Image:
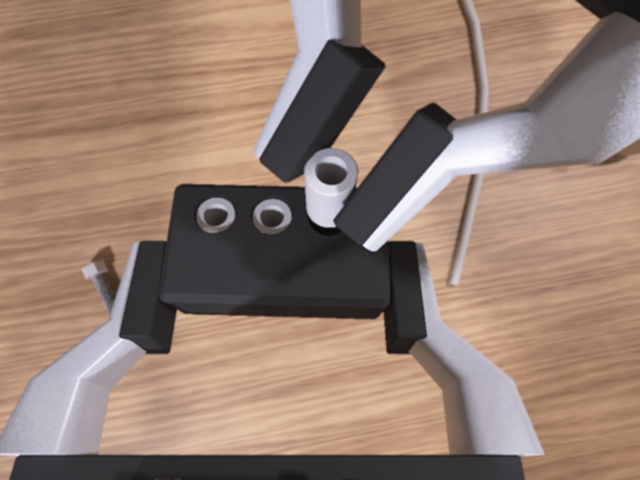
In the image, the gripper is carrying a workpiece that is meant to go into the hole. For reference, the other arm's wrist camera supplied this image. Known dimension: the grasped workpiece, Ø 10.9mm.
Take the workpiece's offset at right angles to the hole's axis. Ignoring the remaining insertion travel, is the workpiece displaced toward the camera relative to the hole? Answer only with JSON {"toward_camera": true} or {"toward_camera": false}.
{"toward_camera": true}
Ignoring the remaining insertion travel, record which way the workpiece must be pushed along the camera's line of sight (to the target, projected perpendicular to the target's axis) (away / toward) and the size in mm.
Away, 2.7 mm
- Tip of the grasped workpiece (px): (329, 205)
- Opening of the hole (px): (328, 216)
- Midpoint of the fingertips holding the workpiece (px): (324, 192)
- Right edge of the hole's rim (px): (349, 217)
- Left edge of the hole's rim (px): (307, 215)
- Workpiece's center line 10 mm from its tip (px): (330, 186)
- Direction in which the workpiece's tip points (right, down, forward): [0.00, 0.34, 0.94]
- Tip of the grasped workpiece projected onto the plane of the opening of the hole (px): (328, 225)
